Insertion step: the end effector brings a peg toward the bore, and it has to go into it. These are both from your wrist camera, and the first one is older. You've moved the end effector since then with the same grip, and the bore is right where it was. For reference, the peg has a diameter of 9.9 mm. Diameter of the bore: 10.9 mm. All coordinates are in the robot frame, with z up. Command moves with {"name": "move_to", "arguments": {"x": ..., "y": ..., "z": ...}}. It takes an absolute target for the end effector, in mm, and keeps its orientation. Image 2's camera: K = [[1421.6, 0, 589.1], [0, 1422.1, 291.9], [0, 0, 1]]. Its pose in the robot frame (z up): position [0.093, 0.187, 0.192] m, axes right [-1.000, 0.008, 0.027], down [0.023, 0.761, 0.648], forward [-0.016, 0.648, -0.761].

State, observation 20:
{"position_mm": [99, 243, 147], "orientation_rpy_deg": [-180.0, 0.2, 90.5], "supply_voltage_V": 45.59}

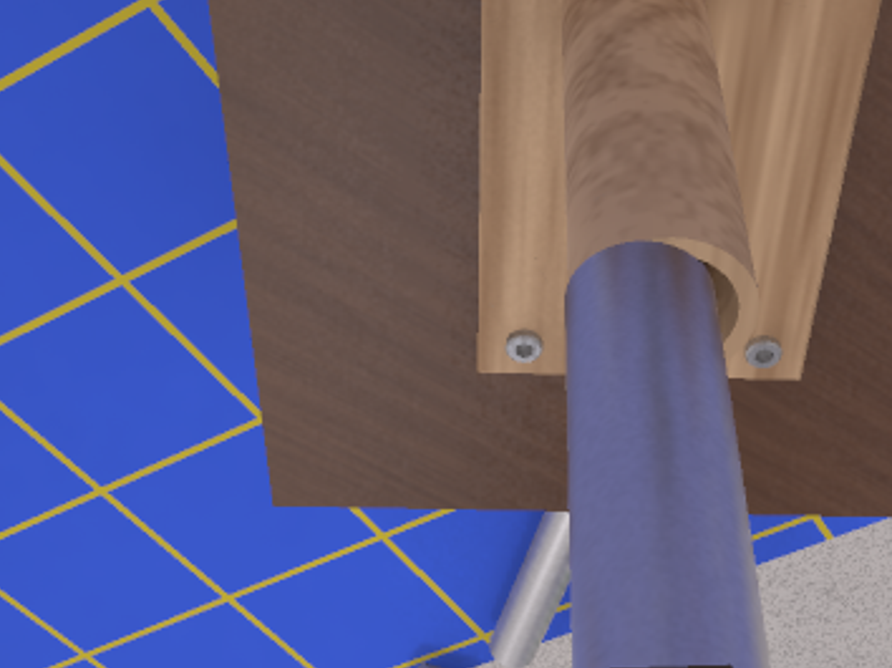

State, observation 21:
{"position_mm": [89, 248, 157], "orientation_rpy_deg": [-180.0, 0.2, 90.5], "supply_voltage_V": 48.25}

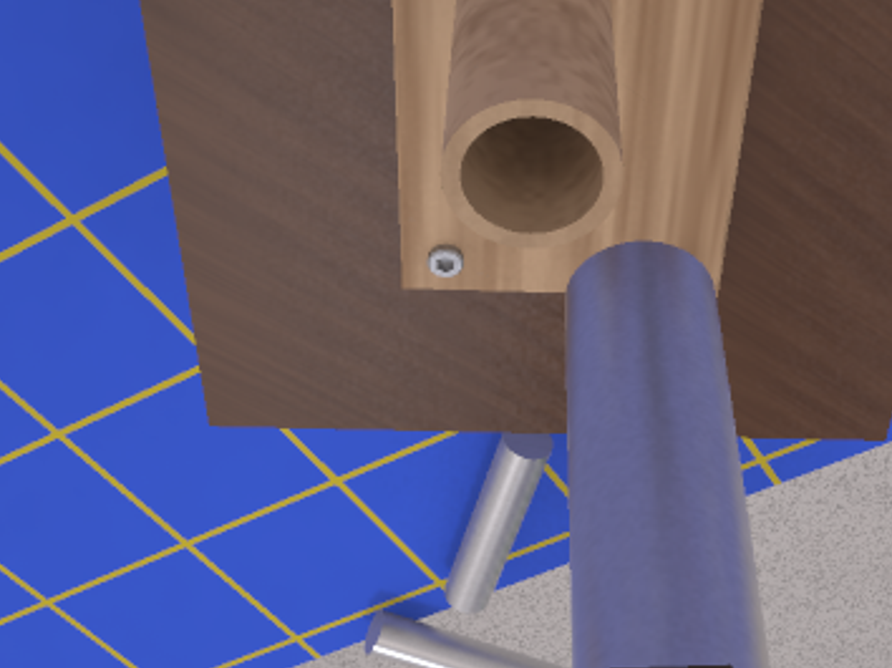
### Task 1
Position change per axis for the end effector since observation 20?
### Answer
[-10, 5, 10]
